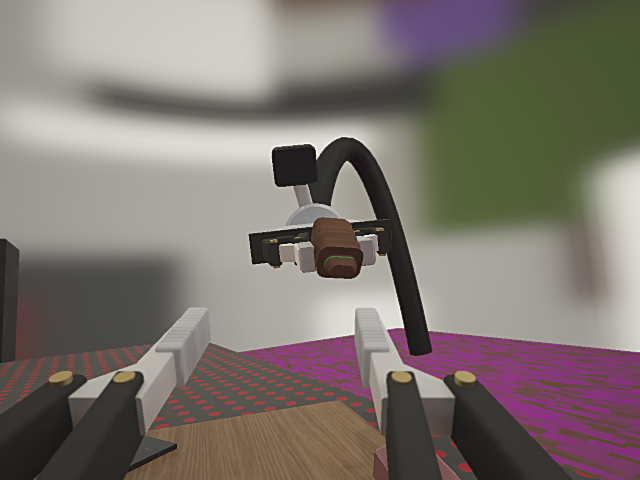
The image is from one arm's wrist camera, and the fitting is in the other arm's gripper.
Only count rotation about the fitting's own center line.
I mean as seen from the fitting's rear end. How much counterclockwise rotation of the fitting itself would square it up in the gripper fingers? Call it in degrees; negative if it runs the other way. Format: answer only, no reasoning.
-11
